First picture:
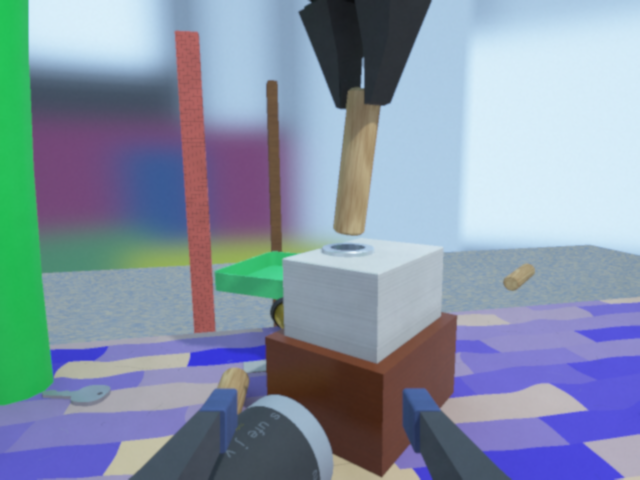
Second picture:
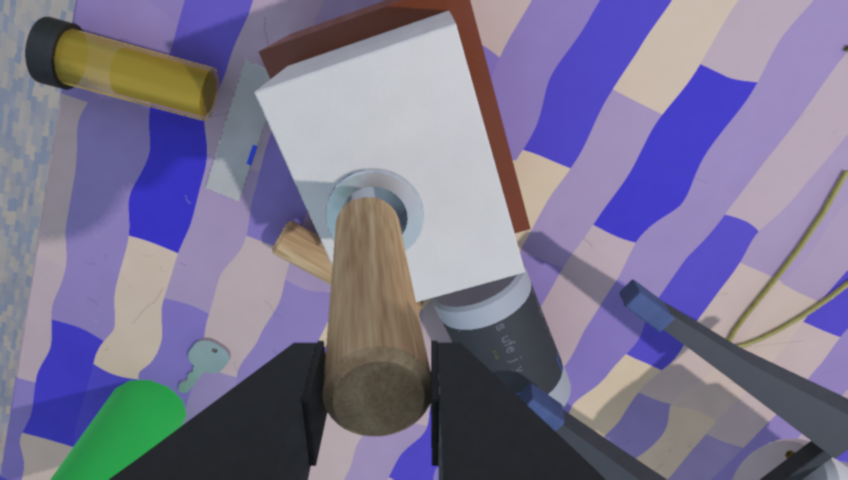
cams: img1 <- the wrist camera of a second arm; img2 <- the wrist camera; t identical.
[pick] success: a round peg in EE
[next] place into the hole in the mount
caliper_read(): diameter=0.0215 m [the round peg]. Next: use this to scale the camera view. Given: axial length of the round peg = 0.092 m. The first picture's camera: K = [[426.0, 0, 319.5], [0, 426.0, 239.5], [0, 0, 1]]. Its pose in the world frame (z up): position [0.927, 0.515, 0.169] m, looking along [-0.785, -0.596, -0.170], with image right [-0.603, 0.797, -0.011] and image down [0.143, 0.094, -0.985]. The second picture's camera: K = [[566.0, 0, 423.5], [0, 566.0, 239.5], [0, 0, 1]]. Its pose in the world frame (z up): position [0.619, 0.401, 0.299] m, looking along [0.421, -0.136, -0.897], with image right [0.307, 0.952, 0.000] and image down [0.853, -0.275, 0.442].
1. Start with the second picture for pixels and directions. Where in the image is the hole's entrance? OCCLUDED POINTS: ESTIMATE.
[374, 217]
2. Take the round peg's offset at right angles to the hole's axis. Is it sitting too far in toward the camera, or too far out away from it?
Too far in toward the camera
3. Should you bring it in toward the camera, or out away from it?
Out away from it
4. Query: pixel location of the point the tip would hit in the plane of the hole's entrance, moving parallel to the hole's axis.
[370, 213]
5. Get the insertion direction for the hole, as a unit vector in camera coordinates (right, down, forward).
[0.00, -0.44, 0.90]
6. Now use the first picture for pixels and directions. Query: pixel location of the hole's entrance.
[348, 247]
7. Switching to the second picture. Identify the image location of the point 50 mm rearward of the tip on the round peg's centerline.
[372, 295]
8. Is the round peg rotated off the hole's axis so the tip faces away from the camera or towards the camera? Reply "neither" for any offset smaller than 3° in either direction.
away
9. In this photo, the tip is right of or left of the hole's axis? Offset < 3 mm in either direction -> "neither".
neither
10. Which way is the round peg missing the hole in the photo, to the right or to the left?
It's missing it to the left.
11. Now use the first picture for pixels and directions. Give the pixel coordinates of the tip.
[348, 232]
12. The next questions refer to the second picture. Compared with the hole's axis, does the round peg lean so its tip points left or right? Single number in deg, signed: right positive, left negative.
-6
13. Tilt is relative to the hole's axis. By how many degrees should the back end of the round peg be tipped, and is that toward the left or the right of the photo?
6°, toward the left.
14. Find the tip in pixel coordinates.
[367, 225]
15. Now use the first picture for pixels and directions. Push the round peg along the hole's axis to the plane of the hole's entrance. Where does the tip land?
[348, 246]
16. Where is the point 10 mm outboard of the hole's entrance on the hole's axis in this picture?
[348, 232]
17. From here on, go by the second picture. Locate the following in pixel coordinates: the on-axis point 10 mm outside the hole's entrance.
[372, 229]
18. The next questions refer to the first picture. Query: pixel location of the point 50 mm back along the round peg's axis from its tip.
[357, 157]
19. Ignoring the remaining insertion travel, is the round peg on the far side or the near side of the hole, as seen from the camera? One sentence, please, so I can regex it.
It is on the far side.
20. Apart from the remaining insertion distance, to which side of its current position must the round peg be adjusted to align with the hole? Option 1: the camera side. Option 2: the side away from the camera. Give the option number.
1
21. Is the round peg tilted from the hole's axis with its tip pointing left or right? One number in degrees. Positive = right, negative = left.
-7
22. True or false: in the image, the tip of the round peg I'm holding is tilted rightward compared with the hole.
False
